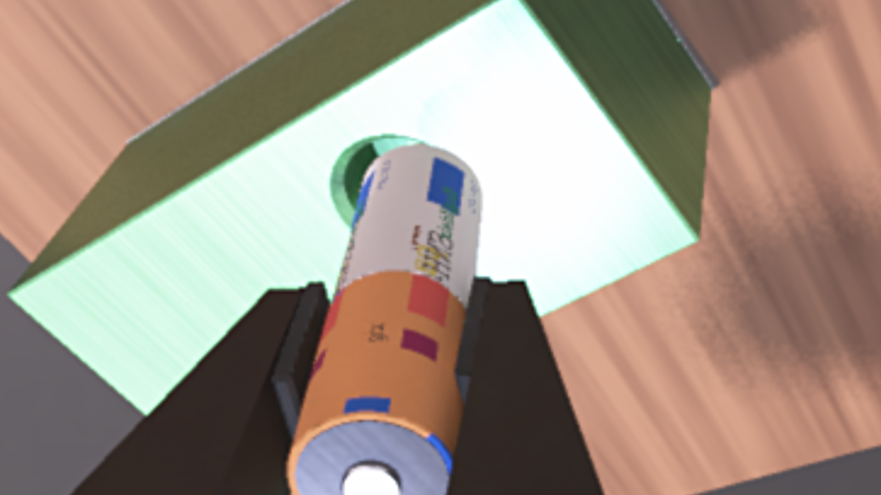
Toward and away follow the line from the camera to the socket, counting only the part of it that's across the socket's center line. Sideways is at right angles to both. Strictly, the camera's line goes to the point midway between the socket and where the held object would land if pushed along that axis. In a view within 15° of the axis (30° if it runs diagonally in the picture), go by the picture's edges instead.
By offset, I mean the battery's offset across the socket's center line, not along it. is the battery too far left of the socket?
no
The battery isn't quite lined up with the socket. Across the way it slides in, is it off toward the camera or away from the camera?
toward
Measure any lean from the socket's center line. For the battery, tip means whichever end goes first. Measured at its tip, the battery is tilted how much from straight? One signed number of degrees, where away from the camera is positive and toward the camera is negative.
+7°
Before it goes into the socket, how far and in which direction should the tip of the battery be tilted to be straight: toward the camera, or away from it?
7° toward the camera
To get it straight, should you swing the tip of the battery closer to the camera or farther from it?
closer
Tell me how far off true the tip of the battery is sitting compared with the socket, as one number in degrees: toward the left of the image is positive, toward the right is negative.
6°
